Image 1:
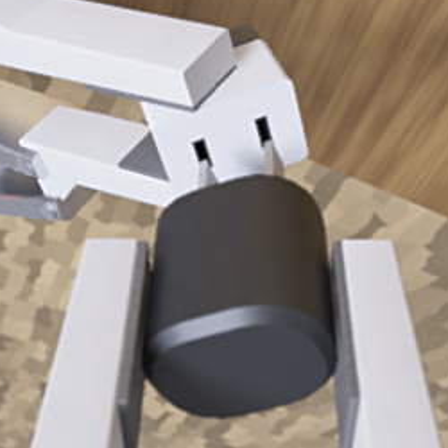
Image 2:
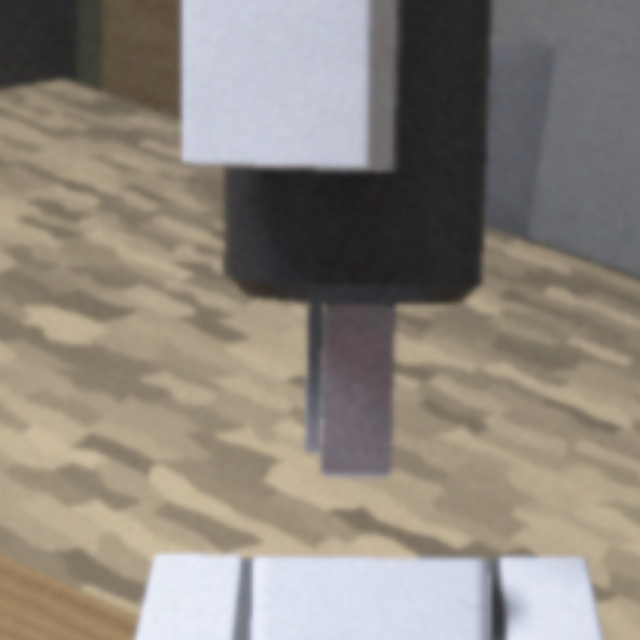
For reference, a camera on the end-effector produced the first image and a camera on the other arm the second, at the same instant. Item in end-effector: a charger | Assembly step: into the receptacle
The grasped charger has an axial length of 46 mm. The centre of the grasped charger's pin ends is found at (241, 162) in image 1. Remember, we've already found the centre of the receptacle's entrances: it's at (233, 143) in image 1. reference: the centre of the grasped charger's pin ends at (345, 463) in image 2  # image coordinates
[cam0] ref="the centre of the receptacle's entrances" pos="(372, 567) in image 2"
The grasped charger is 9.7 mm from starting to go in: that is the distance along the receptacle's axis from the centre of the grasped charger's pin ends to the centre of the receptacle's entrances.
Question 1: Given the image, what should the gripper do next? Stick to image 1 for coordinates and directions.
Tilt the charger's tail end 17.1 degrees to the right, pivoting on its tip. Turn it 9.4 degrees clockwise, as seen from its tail end. Move the charger 2.7 mm further from the camera. Then push it straight in.
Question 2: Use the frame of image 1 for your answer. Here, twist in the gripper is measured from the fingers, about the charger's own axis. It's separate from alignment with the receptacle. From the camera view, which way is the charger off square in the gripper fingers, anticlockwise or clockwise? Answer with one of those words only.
anticlockwise
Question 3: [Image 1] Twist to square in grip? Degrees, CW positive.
+22.4°
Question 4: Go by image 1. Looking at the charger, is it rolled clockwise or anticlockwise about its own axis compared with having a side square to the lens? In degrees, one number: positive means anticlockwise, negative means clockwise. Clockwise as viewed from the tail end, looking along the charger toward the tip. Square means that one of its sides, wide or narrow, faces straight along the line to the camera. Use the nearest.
22.4
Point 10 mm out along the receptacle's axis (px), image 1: (248, 172)
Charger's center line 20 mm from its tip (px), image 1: (241, 241)
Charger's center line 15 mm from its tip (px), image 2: (349, 304)
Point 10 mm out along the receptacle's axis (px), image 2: (373, 461)
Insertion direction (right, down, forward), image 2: [0.00, 0.98, -0.19]
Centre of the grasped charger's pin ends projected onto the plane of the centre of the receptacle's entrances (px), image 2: (343, 567)
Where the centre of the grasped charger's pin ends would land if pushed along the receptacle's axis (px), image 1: (227, 133)
